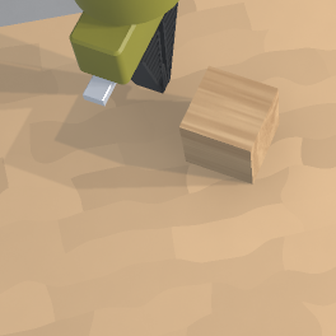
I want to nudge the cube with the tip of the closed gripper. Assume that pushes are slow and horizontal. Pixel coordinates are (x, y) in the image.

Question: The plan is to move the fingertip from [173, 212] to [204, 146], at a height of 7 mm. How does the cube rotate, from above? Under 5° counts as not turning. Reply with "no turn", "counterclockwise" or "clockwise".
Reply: clockwise

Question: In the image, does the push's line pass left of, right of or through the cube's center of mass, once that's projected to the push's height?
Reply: Left of it

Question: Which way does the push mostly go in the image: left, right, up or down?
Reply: up
